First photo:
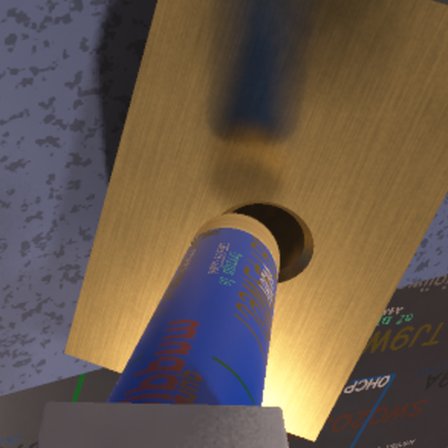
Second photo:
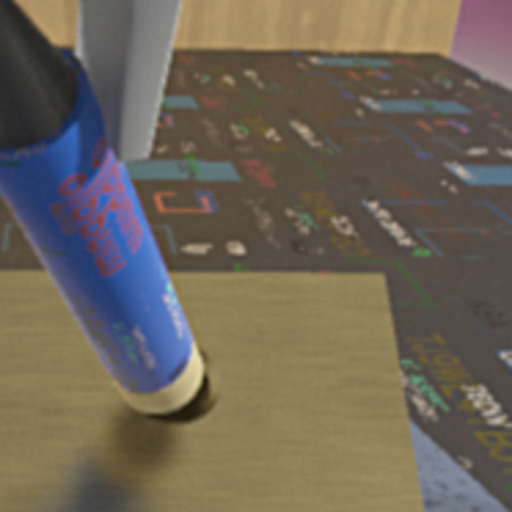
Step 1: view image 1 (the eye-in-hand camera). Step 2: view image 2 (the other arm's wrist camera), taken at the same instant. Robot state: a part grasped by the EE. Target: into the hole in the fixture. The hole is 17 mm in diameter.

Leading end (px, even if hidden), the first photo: (235,255)
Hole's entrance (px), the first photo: (261,243)
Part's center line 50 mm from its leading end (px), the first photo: (194,382)
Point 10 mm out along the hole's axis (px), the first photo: (258,275)
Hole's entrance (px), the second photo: (171,382)
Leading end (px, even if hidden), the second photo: (160,375)
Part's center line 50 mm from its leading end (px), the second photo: (90,235)
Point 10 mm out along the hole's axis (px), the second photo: (177,354)
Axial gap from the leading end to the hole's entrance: 11.3 mm
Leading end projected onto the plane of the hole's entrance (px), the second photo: (154,405)
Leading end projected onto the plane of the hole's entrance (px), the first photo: (240,220)
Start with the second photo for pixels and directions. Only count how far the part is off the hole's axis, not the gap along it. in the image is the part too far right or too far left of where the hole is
too far left
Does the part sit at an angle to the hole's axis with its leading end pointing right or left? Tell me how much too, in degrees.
Right, 17°
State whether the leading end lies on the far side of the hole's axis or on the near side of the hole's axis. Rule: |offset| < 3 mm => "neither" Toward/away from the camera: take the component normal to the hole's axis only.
Near side
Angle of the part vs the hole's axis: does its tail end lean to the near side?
Yes
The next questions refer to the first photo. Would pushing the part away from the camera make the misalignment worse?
No
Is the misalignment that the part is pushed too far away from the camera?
No
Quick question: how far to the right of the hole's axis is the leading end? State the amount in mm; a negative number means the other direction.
-4.8
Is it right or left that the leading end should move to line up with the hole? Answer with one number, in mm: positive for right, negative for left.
+4.8
